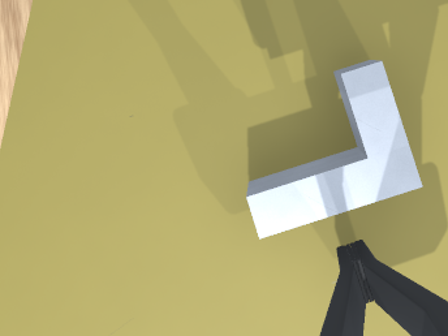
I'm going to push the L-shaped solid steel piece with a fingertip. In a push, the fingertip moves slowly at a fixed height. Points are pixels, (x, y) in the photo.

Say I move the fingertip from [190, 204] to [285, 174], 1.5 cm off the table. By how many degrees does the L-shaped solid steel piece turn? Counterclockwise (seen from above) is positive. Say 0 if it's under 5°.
0
